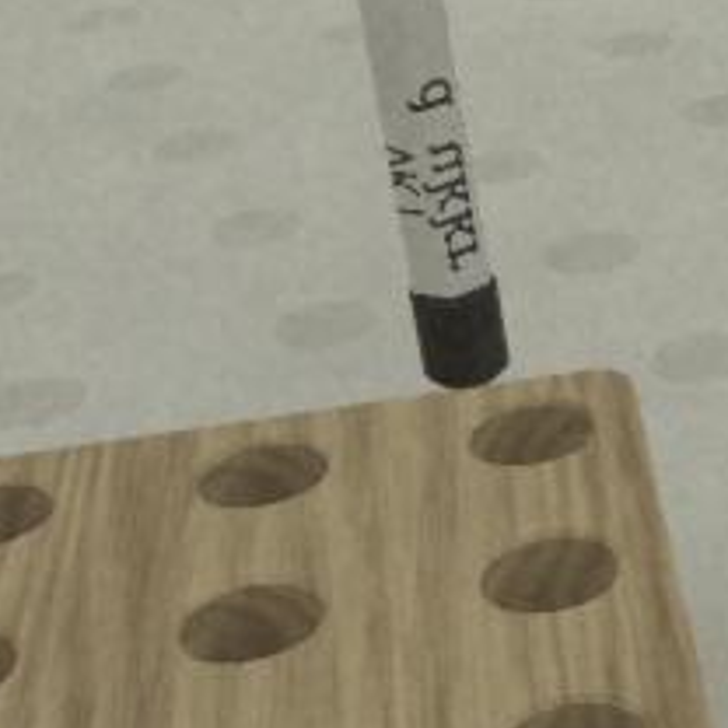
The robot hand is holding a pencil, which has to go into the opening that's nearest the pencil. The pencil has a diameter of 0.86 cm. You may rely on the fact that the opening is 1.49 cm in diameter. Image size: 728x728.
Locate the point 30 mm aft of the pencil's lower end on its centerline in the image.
(418,94)
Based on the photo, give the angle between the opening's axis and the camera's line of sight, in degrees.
58 degrees
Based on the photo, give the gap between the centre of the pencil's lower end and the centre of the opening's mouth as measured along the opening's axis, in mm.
23.8 mm
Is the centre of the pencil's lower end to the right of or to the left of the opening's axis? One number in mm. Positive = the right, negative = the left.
-4.8
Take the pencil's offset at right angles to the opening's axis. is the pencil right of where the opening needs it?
no
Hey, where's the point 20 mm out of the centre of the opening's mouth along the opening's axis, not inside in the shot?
(522,404)
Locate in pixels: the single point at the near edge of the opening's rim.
(556,607)
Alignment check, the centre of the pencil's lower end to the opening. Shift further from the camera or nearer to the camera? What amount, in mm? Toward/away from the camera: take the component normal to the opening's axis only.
nearer, 1.3 mm
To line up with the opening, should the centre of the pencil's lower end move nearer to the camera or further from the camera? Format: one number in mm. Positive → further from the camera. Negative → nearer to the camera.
-1.3
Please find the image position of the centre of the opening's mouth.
(549,569)
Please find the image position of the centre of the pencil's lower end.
(468,373)
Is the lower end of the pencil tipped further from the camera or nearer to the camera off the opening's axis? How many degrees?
further, 1 degree
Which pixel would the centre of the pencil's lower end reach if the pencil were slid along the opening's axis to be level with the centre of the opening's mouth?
(503,571)
